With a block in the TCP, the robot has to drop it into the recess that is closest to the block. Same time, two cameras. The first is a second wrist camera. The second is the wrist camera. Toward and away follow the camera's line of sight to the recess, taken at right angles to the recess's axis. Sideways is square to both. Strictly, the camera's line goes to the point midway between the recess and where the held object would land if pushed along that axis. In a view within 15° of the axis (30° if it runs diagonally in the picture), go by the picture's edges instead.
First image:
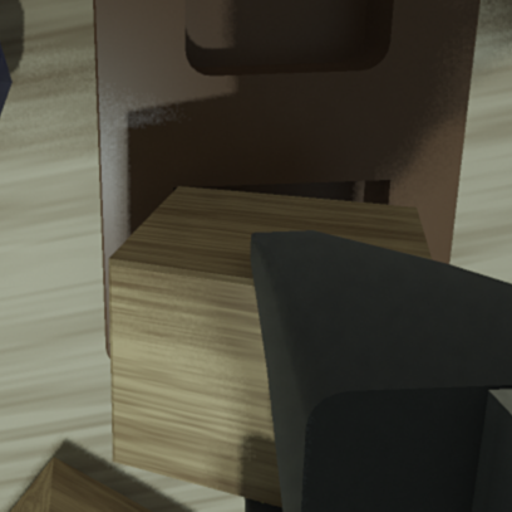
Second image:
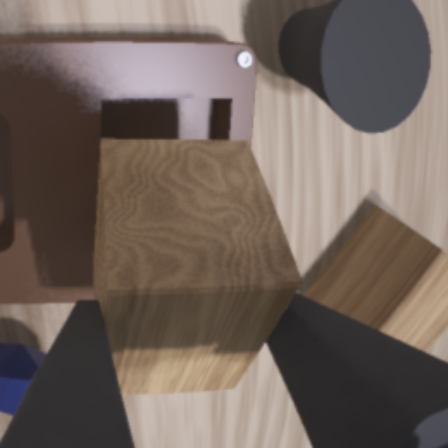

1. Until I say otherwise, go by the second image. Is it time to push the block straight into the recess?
Not yet. Swing the block's rear end 3° to the right and 23° toward the top of the picture, pivoting on its leading end. Shift the block 4.0 mm to the right and 2.9 mm toward the top of the picture. Then push it straight in.

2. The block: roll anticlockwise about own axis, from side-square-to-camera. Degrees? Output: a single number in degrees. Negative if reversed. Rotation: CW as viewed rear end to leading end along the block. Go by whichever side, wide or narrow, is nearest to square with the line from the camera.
-15
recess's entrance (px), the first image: (278, 262)
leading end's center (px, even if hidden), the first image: (286, 277)
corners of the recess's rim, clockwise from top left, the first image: (173, 187), (390, 179), (377, 331), (174, 339)
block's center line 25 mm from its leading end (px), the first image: (274, 324)
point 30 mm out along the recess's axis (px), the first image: (317, 322)
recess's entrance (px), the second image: (165, 181)
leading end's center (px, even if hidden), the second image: (163, 207)
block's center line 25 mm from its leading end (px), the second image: (174, 270)
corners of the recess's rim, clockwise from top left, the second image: (100, 98), (232, 98), (218, 251), (98, 258)
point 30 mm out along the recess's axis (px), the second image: (188, 215)
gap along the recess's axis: 15.9 mm
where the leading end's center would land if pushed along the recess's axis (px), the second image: (153, 189)
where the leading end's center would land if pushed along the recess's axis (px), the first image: (268, 249)

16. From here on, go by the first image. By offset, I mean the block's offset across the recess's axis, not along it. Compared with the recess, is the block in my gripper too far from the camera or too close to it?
It's too close to the camera.

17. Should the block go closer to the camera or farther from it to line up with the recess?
Farther
